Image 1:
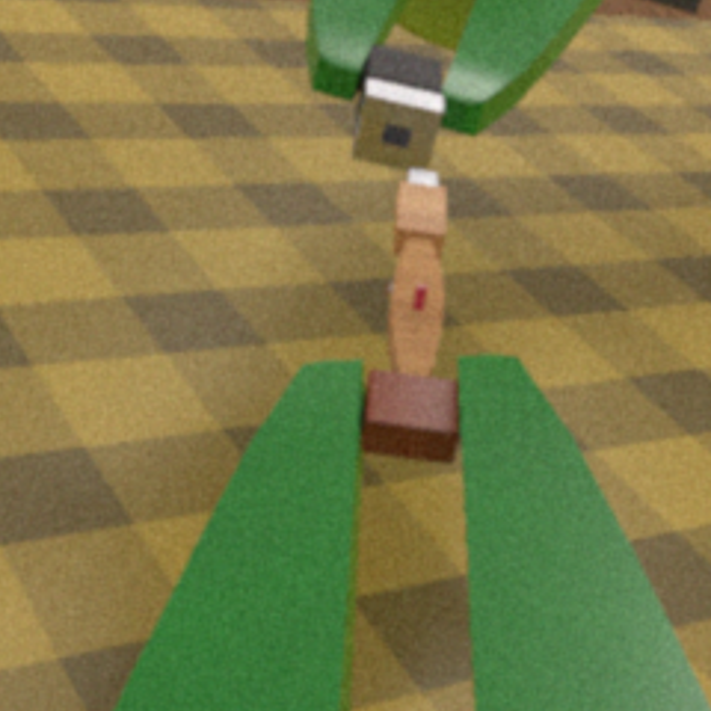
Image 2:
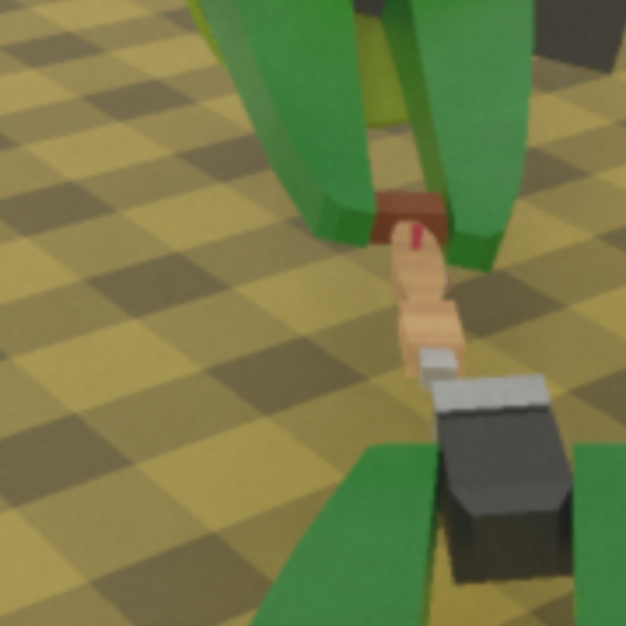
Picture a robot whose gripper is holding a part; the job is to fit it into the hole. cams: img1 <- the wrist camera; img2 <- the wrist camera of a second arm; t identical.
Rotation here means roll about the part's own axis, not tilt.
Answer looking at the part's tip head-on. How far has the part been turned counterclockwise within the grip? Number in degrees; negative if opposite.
11
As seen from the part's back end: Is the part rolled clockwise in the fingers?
Yes
